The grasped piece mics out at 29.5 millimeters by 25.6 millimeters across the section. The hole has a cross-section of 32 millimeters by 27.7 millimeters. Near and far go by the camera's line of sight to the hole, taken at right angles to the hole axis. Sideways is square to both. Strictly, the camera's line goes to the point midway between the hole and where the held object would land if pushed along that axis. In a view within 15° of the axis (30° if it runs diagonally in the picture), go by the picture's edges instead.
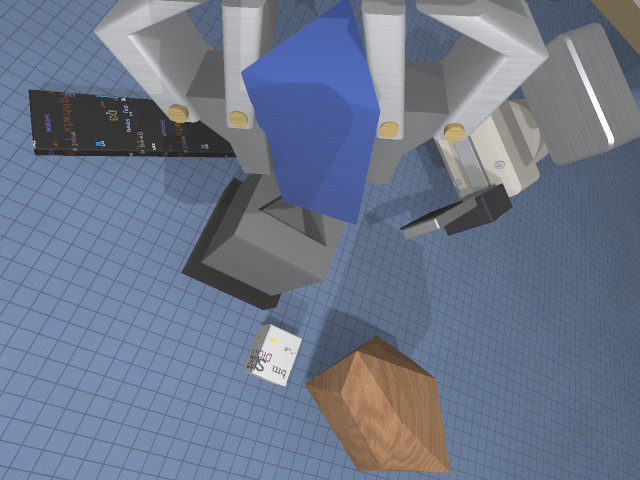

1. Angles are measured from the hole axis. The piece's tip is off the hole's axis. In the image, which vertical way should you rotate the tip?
Up

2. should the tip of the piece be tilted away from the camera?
no

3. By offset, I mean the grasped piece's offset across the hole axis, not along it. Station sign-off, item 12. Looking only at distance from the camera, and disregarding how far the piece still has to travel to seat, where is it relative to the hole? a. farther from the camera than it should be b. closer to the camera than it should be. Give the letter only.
a

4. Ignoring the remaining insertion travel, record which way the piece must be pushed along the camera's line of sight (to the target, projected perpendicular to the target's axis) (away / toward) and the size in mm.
Toward, 7 mm
